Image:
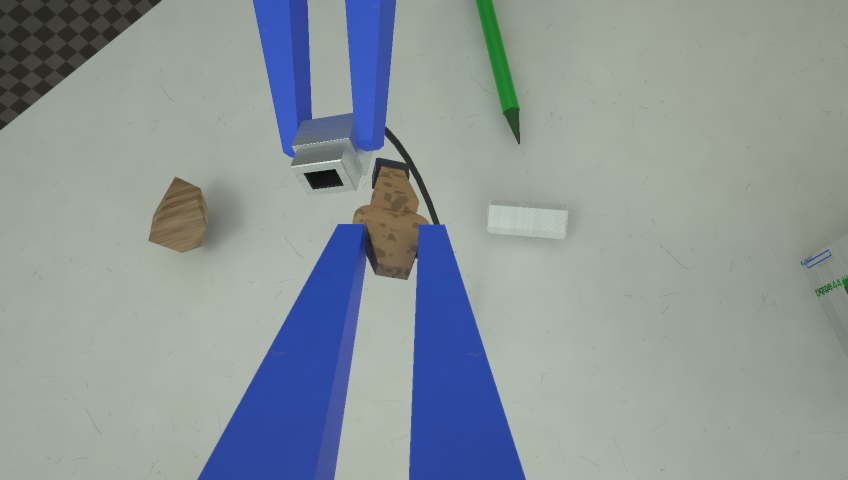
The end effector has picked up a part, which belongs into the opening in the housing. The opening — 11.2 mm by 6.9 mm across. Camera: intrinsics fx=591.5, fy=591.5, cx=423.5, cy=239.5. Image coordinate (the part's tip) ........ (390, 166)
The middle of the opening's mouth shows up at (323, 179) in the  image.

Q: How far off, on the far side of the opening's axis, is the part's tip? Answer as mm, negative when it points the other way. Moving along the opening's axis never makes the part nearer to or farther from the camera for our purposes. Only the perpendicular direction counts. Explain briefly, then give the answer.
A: Tip at (390, 166), opening at (323, 179)
Gap along the axis ≈ 5.5 mm
Pushed straight in, it lands at (392, 155)
Its miss has a component of 42.1 px to the near side
Scale that way ≈ 2.07 px/mm
Offset = 42.1 / 2.07 = 20.3 mm
Answer: -20.3
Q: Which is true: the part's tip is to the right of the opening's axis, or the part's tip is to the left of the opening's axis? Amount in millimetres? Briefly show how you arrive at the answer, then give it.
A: Tip at (390, 166), opening at (323, 179)
Gap along the axis ≈ 5.5 mm
Pushed straight in, it lands at (392, 155)
Its miss has a component of 59.9 px right
Scale that way ≈ 2.95 px/mm
Offset = 59.9 / 2.95 = 20.3 mm
Answer: 20.3 mm right
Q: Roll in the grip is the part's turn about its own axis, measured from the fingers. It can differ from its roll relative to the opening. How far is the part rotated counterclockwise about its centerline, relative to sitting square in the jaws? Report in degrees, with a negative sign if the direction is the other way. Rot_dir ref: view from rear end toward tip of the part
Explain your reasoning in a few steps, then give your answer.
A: Across its tip, its midline runs from (377, 164) to (402, 169)
Square in the fingers, that would run from (377, 167) to (402, 166)
So it's rolled about 14° clockwise
Answer: -14
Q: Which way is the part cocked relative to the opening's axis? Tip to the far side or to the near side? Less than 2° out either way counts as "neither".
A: Far side
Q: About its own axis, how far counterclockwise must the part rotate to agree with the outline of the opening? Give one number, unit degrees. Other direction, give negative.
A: 29
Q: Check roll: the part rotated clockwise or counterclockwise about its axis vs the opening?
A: Clockwise
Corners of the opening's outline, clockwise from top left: (305, 174), (334, 170), (341, 184), (313, 188)
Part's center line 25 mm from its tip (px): (391, 204)
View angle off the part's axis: 25°
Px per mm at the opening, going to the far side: 1.9
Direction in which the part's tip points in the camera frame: [-0.06, -0.54, 0.84]
